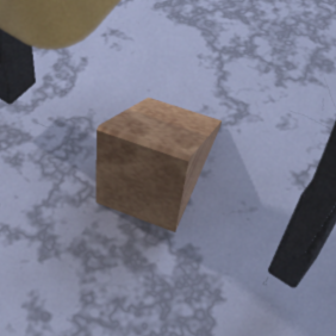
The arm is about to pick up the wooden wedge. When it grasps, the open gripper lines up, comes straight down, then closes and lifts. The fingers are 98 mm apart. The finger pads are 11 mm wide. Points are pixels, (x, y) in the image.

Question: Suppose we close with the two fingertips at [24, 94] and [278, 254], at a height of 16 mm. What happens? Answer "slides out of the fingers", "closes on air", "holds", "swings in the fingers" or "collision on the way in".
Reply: holds
